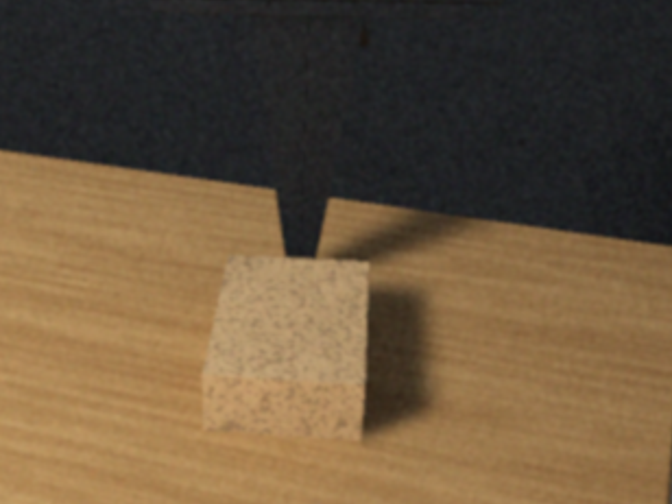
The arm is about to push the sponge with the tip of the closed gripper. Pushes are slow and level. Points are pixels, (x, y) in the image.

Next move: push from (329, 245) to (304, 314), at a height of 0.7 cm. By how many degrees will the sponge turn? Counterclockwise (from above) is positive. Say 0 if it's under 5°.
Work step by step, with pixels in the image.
In the image, it goes mostly down.
The center of mass is at (290, 341). Projected to the push's height, it's at (289, 353).
The push's line passes through the center of mass.
Pushing down, through the center of mass, slides it with almost no turn.
Answer: 0
